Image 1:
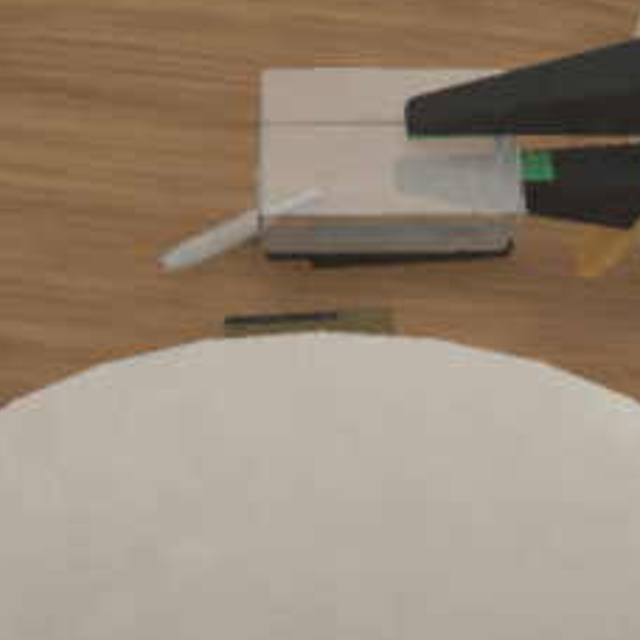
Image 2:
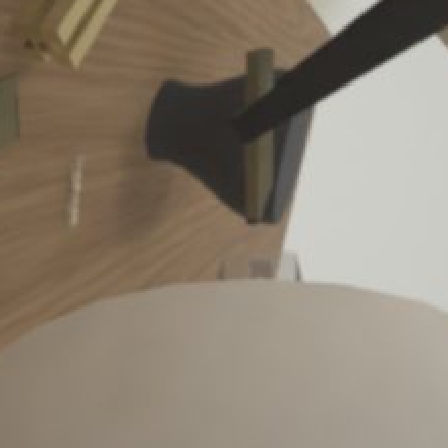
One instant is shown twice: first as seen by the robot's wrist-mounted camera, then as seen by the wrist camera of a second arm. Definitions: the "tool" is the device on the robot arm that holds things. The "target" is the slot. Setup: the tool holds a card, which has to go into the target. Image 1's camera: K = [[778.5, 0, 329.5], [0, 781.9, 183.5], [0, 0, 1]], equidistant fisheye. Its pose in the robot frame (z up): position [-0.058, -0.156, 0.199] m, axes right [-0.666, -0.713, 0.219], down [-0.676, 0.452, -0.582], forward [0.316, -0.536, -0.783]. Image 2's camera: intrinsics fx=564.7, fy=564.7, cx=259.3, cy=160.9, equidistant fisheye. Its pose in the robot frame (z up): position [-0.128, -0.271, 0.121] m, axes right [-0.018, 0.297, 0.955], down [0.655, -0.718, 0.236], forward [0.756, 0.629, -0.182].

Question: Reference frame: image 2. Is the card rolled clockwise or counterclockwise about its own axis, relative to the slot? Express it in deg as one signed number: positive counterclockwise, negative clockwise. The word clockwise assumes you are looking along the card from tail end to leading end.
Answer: -8
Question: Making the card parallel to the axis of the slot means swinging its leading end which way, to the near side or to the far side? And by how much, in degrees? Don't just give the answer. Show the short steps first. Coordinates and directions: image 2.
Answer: If it were straight, the card would be seen about 78° from end-on
It's seen about 72° from end-on
Its tail end leans 78 - 72 = 6° to the near side, so its leading end points to the far side
=> Near side, 6°
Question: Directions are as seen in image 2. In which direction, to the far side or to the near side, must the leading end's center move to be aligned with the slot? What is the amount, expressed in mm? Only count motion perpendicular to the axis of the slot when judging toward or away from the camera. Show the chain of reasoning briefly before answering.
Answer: Image 2: leading end at x=260, y=206, slot at x=259, y=280
Image 1: leading end at x=308, y=313, slot at x=389, y=234
Let g be the gap along the axis, d the offset away from image 2's camera, and s the offset to the right in image 2
s ≈ 0.1 mm
In image 2 it looks 15.4 mm out along the axis: 0.94 g + 0.34 d = 15.4
In image 1 it looks -11.9 mm across the axis (right is positive): -1.0 d + 0.09 s = -11.9
Solving: g = 12.1 mm, d = 11.9 mm
=> Near side, 11.9 mm
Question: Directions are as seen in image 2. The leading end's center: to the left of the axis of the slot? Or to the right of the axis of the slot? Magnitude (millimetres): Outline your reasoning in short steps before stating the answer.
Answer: Leading end at x=260, y=206, slot at x=259, y=280
Gap along the axis ≈ 12.0 mm
Pushed straight in, it lands at x=260, y=261
Its miss has a component of 0.7 px right
Scale that way ≈ 4.98 px/mm
Offset = 0.7 / 4.98 = 0.1 mm
=> Right, 0.1 mm
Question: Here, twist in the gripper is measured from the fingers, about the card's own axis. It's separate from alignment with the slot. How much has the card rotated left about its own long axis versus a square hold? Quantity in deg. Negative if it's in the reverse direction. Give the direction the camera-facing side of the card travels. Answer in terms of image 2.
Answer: 8
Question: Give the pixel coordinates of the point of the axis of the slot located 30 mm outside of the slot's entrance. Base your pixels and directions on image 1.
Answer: x=395, y=439
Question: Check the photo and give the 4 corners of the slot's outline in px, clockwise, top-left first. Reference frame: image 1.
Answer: x=299, y=229, x=479, y=228, x=474, y=238, x=300, y=239
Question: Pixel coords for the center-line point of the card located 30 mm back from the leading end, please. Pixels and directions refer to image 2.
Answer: x=261, y=59
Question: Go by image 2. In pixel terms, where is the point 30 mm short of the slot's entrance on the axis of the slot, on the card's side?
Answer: x=259, y=122
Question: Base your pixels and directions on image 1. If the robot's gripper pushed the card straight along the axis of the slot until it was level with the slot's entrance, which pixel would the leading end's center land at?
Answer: x=308, y=234
